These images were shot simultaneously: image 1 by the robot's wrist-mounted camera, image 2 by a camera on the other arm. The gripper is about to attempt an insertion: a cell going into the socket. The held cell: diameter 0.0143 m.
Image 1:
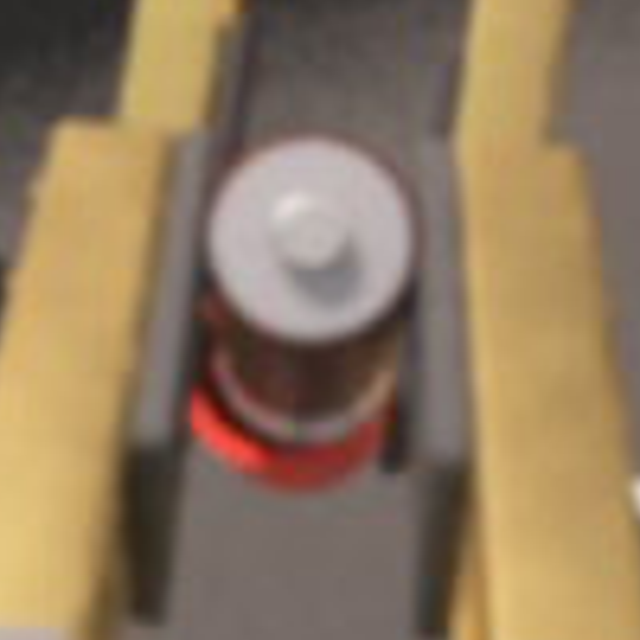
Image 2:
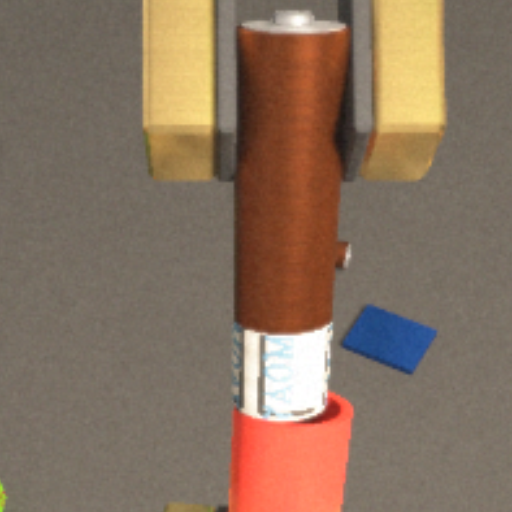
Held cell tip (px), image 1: (304,359)
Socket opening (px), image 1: (279,362)
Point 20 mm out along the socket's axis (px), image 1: (267,335)
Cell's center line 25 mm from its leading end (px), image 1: (307,306)
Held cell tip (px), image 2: (279,402)
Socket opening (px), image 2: (292,405)
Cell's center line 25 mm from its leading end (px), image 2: (285,234)
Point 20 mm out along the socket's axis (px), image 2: (304,272)
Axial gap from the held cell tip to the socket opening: 1 mm
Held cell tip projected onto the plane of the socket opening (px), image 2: (279,406)
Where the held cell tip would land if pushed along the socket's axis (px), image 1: (304,359)
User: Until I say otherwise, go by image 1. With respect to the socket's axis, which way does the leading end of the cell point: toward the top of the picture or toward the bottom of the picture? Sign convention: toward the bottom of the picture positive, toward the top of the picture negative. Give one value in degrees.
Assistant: 2.8
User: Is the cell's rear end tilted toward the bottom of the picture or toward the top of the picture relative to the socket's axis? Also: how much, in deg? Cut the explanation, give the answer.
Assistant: Up, 2.8°
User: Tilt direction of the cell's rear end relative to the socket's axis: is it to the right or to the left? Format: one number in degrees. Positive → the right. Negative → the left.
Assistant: 2.6
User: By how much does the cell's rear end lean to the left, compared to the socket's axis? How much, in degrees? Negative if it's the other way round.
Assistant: -2.6
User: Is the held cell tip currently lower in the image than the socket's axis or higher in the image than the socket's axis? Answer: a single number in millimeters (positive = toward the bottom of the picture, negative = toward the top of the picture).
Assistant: 0
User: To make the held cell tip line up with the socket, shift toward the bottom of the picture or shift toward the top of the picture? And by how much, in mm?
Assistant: 0 mm
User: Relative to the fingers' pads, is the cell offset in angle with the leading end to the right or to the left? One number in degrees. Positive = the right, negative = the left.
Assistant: 0.0
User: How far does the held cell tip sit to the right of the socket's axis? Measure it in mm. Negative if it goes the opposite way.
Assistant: 2
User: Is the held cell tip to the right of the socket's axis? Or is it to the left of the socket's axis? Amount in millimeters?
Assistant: Right, 2 mm
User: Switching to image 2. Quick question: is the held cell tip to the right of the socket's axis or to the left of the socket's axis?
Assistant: Left
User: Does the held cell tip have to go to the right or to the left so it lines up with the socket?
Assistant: Right
